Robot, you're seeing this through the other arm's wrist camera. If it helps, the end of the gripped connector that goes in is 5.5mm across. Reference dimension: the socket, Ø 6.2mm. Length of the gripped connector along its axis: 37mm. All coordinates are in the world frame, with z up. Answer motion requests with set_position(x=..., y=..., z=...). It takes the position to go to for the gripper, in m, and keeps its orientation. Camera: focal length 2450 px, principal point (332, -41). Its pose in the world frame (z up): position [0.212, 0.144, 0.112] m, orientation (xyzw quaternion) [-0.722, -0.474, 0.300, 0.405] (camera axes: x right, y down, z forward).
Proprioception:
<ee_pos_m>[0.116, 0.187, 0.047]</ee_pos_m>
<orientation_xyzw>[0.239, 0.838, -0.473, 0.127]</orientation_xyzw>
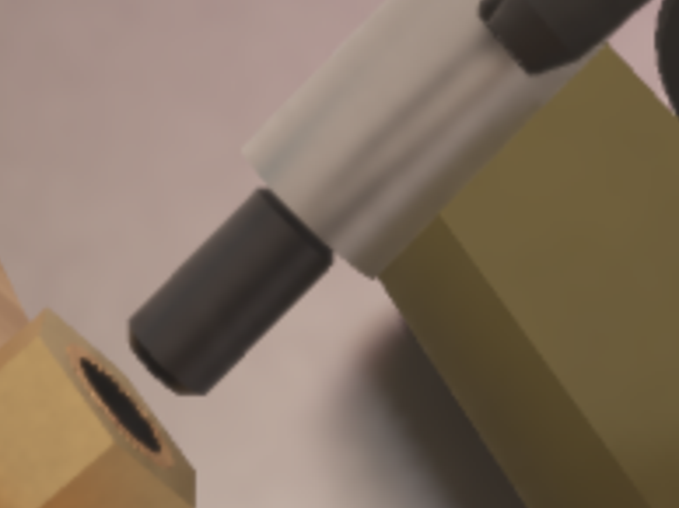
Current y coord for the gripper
0.187 m
